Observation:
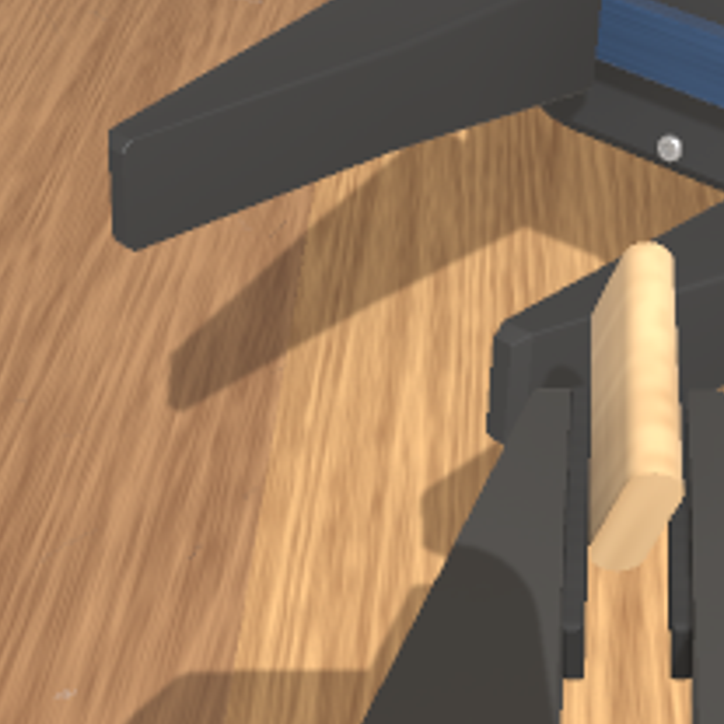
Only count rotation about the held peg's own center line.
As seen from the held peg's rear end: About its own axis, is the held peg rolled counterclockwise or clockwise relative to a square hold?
clockwise
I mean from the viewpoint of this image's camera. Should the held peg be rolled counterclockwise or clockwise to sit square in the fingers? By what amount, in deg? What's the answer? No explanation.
counterclockwise, 22°
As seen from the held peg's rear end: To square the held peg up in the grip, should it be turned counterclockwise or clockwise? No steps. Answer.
counterclockwise
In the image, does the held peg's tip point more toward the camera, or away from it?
away
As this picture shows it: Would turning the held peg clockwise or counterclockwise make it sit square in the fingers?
counterclockwise
